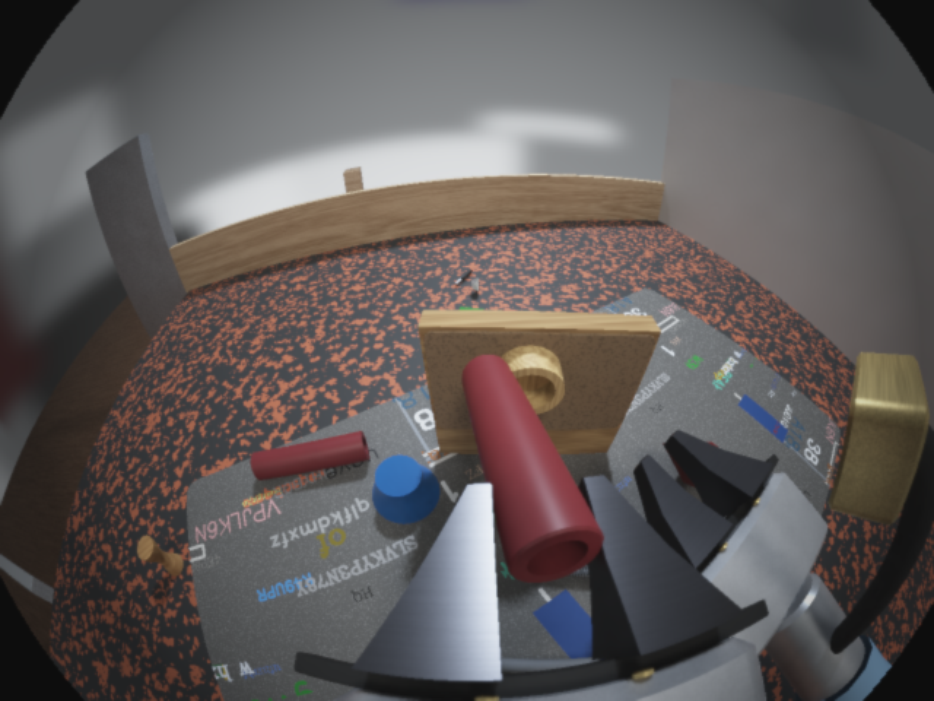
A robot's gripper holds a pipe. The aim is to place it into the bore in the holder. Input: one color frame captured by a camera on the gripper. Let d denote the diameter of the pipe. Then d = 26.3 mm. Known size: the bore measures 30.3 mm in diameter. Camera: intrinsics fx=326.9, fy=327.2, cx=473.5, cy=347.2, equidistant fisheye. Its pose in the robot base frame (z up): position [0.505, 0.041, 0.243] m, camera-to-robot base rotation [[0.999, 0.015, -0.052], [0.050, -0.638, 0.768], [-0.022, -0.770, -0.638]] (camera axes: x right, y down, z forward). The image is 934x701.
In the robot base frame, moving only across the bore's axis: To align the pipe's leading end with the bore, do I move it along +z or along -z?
-z
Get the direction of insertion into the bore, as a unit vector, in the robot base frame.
[0.00, 1.00, 0.00]
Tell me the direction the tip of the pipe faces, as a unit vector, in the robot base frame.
[-0.19, 0.93, -0.31]
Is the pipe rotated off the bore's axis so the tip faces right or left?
Left
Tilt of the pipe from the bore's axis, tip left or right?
Left
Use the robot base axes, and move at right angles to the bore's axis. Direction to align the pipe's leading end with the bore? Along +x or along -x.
+x
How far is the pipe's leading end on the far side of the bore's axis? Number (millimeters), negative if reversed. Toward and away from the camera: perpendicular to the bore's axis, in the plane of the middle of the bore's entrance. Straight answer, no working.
-22.4
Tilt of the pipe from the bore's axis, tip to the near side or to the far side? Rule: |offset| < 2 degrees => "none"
Far side
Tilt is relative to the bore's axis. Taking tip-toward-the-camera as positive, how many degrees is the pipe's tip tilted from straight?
-18 degrees
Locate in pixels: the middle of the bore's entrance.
(530, 393)
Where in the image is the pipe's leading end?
(486, 377)
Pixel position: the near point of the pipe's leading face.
(483, 355)
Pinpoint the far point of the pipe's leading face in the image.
(489, 399)
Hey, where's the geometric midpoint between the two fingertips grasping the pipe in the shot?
(535, 488)
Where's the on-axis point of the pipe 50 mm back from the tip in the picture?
(508, 433)
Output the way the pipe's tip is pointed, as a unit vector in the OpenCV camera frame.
[-0.14, -0.35, 0.92]
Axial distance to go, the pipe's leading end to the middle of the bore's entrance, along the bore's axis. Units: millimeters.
8.2 mm
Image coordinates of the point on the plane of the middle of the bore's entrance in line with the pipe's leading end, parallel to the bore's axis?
(486, 367)
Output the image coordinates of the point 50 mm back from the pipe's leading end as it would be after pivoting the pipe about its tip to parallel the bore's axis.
(483, 461)
